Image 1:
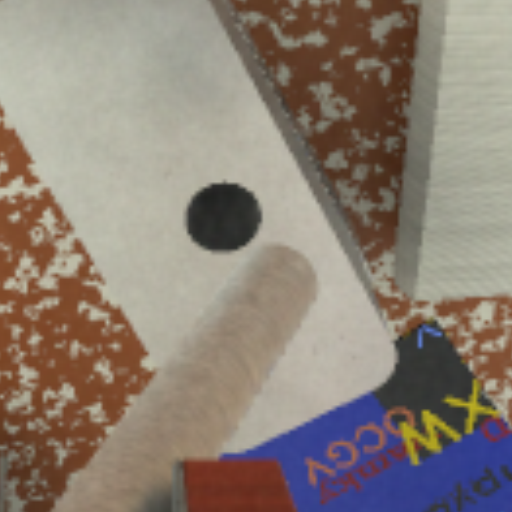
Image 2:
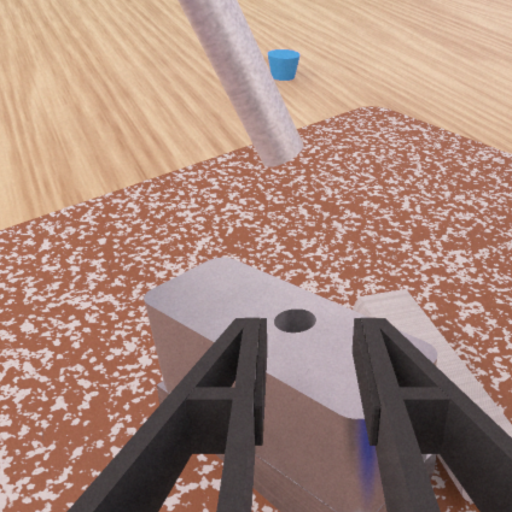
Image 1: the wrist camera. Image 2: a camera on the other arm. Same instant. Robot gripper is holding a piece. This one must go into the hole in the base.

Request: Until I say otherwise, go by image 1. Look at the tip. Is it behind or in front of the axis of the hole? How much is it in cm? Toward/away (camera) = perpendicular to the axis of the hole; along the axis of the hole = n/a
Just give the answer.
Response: In front, 0.82 cm

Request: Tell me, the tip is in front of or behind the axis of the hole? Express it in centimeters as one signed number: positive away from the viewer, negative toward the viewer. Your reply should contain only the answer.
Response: -0.82
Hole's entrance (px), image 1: (223, 217)

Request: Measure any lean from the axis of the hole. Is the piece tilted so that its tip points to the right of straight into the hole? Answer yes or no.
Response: yes

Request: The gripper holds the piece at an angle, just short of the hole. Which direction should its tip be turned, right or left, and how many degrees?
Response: Left, 21 degrees
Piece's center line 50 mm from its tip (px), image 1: (138, 485)
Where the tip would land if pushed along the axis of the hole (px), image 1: (243, 158)
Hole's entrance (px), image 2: (295, 320)
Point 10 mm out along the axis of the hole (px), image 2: (292, 287)
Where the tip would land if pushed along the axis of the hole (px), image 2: (293, 300)

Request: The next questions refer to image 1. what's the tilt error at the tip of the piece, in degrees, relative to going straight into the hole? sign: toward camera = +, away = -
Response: -7°

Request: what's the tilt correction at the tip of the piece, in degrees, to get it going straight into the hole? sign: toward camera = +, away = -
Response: +7°

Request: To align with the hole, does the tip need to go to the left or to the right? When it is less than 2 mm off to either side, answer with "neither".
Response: Left

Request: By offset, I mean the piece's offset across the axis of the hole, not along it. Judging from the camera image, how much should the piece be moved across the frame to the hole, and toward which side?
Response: 4.7 mm toward the left
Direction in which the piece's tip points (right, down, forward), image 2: [0.42, 0.69, 0.59]
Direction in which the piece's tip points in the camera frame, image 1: [0.33, -0.20, 0.92]
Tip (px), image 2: (283, 153)
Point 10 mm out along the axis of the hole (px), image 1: (229, 246)
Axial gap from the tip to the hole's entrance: 4.06 cm
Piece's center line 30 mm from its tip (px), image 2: (220, 26)
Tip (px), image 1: (276, 283)
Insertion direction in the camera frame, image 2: [0.07, 0.82, 0.56]

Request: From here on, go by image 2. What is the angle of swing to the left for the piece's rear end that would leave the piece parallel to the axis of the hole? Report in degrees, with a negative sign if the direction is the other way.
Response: -21

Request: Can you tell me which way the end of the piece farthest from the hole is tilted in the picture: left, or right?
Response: Left
